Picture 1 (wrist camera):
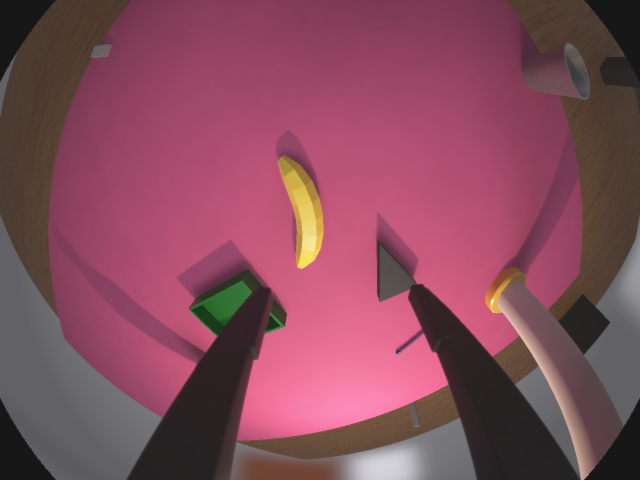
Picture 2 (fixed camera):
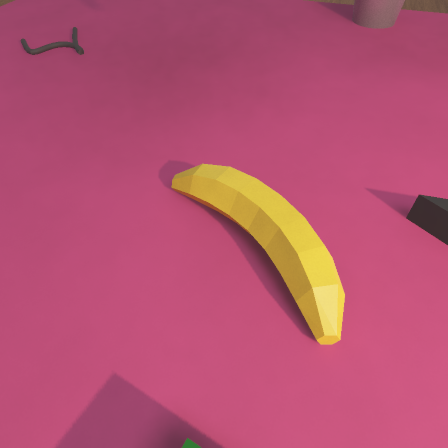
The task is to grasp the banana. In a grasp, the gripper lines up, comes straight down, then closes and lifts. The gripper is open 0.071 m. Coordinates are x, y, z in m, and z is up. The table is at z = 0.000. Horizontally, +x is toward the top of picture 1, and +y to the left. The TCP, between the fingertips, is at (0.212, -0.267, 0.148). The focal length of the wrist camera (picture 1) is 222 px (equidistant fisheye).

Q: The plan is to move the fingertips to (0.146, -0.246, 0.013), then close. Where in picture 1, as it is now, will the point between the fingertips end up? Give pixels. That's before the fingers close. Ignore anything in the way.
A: (311, 265)

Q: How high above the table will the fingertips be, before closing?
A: 0.013 m

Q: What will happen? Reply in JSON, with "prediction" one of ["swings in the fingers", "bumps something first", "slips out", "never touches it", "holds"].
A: {"prediction": "slips out"}
